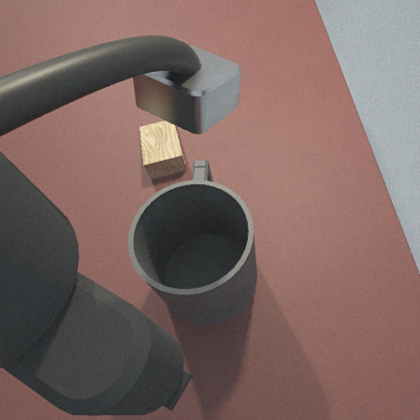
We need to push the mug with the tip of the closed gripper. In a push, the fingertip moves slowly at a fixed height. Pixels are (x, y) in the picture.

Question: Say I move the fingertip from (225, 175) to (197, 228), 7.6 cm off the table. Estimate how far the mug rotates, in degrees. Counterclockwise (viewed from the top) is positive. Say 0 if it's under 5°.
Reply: 0

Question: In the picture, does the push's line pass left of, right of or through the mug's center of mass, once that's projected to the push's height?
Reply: Through it

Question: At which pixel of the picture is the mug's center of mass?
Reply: (203, 253)

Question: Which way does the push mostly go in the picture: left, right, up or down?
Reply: down
